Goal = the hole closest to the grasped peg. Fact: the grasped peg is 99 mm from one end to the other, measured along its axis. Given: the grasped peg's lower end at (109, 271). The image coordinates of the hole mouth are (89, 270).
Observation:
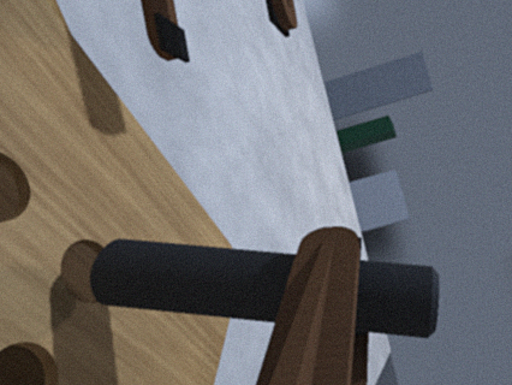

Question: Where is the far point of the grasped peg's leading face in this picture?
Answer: (126, 265)
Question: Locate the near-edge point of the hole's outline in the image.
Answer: (61, 278)
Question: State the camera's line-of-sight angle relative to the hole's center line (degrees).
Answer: 47 deg
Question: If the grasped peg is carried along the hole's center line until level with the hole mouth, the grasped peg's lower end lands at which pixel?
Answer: (81, 278)
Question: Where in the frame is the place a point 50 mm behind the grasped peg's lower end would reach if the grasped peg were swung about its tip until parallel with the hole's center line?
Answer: (260, 229)
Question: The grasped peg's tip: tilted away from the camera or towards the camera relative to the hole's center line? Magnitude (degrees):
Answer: towards, 3 deg
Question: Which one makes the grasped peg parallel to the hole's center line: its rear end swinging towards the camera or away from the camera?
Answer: towards
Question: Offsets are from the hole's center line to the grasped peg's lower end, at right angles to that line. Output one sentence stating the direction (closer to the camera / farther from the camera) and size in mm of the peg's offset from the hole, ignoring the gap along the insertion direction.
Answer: The peg is 4 mm closer to the camera.
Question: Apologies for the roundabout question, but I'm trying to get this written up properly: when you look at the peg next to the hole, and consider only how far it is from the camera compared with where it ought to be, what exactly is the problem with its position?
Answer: It's too close to the camera
